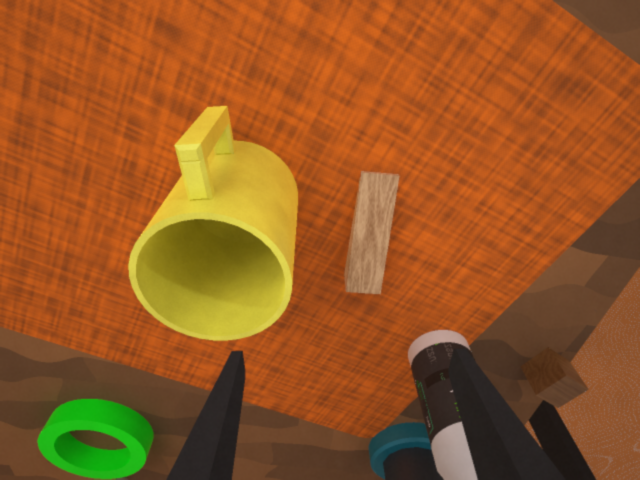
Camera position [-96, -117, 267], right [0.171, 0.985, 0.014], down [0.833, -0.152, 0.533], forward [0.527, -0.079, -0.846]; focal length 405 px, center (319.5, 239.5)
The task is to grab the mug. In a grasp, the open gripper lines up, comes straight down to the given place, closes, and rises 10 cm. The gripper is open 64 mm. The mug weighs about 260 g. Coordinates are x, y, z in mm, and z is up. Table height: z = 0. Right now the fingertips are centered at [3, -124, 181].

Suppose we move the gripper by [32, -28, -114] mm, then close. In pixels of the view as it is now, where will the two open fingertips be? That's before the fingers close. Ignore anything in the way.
[239, 252] and [347, 251]

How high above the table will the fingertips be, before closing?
67 mm

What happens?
It's held firmly, and lifts cleanly.

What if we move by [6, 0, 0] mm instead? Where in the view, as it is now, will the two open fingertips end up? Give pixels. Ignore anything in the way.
[249, 374] and [450, 372]

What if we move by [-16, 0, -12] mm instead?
[235, 296] and [440, 294]

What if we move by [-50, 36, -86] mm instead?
[326, 105] and [479, 105]

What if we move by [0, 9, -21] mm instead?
[277, 310] and [458, 309]
